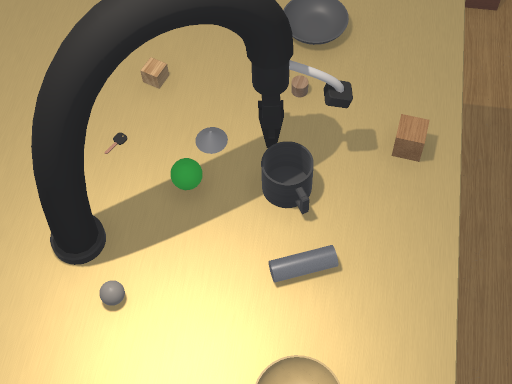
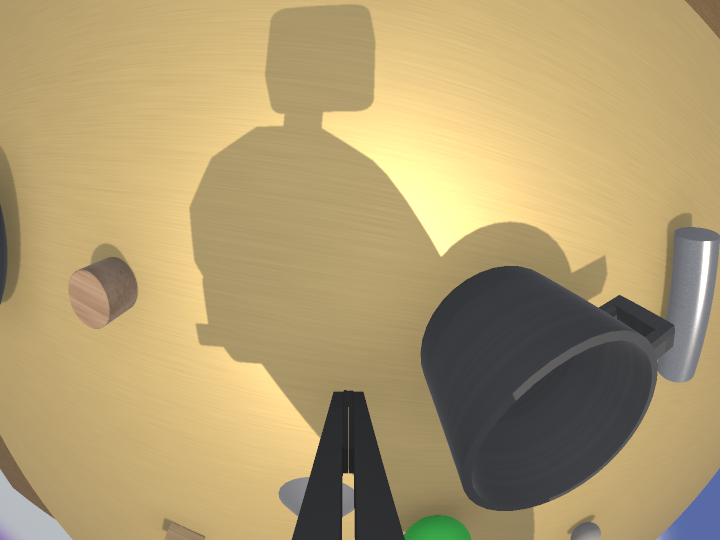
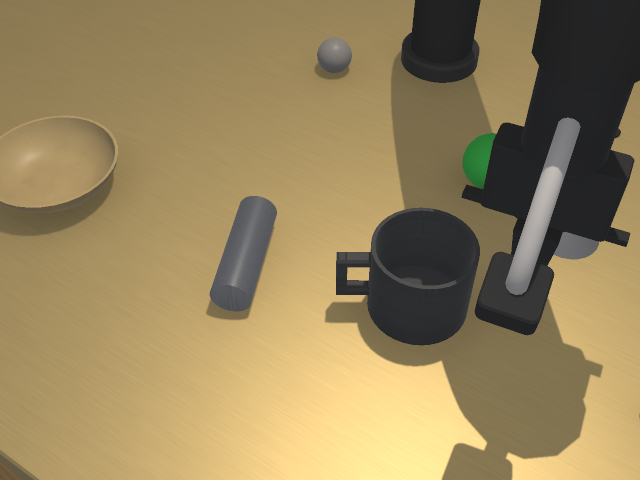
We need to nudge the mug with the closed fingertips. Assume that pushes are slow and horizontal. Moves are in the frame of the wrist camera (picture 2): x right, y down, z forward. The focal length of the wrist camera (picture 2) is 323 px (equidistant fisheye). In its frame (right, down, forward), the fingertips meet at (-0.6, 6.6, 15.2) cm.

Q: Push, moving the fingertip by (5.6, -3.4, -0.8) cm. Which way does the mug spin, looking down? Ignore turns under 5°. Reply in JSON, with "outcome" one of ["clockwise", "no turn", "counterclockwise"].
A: {"outcome": "clockwise"}

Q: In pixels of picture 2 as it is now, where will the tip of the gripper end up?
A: (467, 338)

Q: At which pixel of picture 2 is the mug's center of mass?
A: (534, 369)

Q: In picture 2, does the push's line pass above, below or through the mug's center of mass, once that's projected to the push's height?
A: Above it
